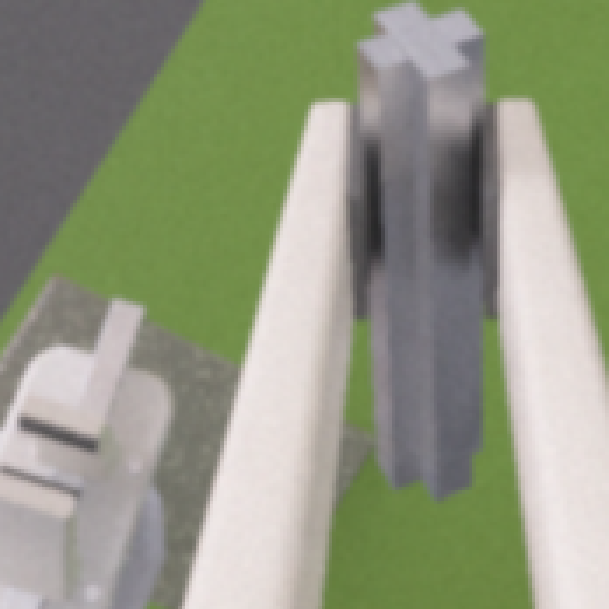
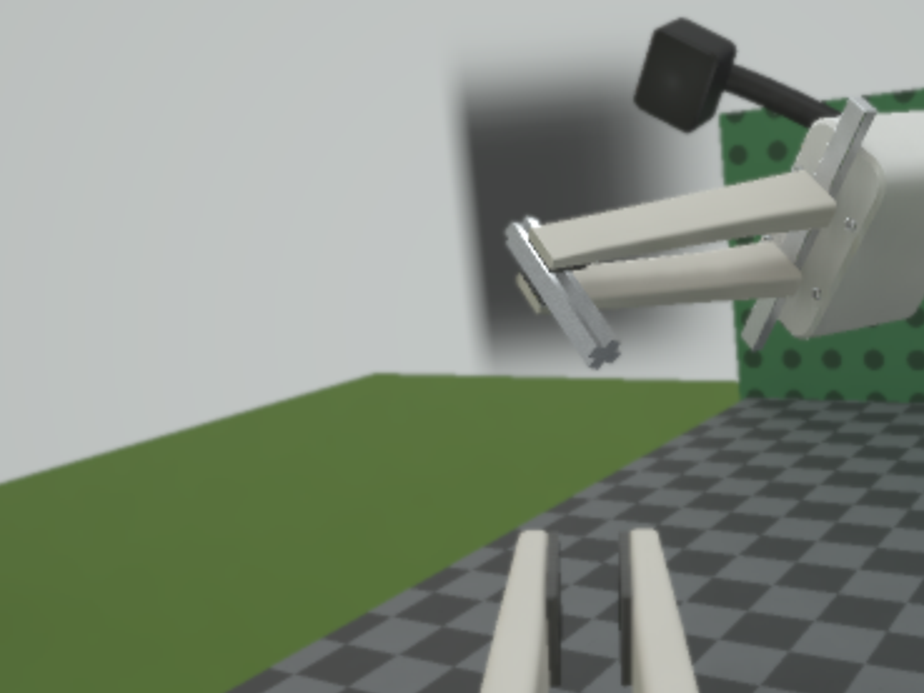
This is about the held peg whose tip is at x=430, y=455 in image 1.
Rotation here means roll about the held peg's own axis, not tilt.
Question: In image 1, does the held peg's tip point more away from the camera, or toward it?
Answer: away
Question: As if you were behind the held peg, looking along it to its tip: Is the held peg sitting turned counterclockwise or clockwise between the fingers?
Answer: counterclockwise
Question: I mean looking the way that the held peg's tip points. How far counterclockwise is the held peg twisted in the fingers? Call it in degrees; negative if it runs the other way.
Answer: 27.7
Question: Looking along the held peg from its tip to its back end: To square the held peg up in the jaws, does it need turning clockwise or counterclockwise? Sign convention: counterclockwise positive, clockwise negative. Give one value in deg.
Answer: 27.7
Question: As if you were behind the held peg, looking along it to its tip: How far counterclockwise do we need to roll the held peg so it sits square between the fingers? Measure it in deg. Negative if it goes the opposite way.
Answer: -27.7
